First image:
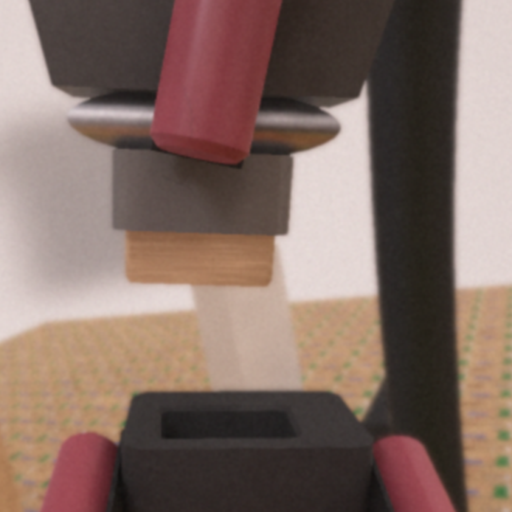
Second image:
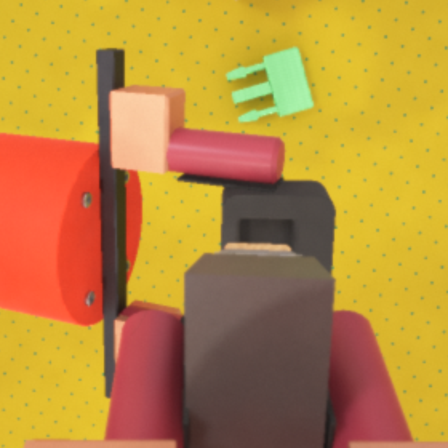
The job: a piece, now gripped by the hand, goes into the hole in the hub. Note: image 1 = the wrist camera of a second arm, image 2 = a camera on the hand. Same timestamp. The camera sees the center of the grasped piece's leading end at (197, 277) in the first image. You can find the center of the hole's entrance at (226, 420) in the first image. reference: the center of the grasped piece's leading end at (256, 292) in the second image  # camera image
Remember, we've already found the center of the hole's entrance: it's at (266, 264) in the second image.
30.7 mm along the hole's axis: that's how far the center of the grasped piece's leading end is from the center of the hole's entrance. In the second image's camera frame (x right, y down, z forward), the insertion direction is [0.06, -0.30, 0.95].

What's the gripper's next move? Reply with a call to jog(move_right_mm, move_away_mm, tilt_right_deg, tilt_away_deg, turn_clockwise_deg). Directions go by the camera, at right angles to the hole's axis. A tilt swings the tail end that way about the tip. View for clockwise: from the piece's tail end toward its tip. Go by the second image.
jog(3.5, 6.7, 3, -2, 0)
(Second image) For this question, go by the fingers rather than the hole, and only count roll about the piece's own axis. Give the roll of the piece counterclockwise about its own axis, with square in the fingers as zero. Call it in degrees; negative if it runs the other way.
0
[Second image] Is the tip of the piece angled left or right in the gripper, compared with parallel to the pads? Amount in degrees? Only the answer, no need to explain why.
5 degrees right
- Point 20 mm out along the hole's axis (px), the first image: (227, 326)
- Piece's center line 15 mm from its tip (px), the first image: (200, 197)
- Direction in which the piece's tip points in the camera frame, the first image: [-0.04, 0.97, 0.25]
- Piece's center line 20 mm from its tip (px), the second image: (255, 337)
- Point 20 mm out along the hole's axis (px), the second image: (270, 295)
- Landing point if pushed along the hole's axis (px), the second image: (251, 244)
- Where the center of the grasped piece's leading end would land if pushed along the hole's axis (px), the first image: (197, 429)
